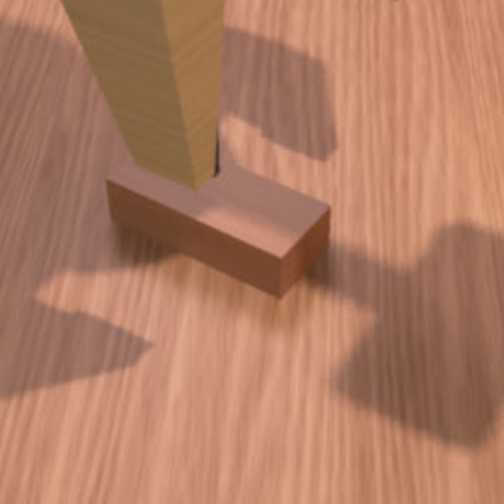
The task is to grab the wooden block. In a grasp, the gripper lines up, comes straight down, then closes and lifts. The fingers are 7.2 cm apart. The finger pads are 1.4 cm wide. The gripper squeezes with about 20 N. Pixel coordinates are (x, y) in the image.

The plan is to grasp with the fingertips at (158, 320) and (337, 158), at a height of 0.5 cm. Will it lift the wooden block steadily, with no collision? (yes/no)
yes
